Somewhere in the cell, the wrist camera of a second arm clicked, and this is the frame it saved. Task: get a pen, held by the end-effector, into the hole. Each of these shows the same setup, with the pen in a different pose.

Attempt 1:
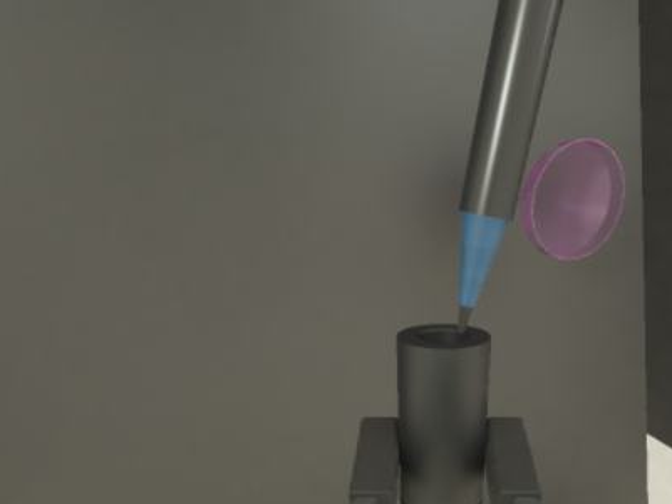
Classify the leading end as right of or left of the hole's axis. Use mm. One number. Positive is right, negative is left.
+3.6

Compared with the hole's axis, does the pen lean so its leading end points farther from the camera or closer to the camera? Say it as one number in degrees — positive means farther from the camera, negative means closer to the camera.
-1

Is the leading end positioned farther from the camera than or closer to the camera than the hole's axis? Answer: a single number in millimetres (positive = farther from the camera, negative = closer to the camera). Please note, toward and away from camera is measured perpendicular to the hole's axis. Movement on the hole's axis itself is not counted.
-2.1

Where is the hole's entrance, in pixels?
(443, 335)

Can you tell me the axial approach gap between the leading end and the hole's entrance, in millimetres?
1.2

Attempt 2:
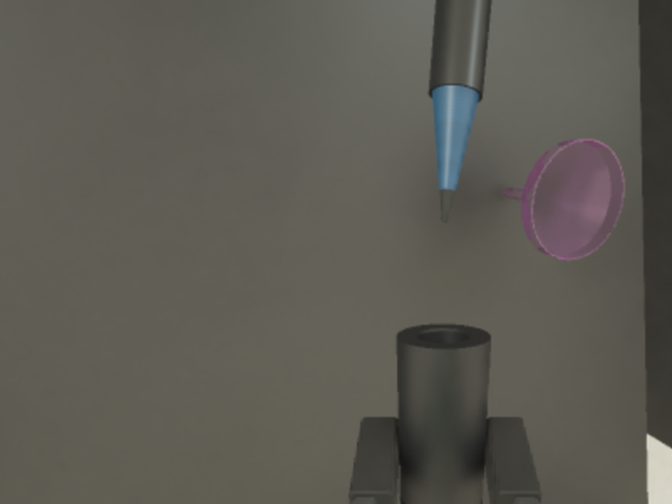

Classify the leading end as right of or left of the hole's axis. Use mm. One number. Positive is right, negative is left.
-0.2

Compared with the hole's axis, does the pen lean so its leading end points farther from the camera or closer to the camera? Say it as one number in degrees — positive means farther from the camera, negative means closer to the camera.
-13

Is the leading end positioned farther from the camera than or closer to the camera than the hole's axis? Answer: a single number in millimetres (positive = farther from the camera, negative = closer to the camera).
+3.5

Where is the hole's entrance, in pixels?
(443, 335)

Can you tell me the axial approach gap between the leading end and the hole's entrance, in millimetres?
22.7
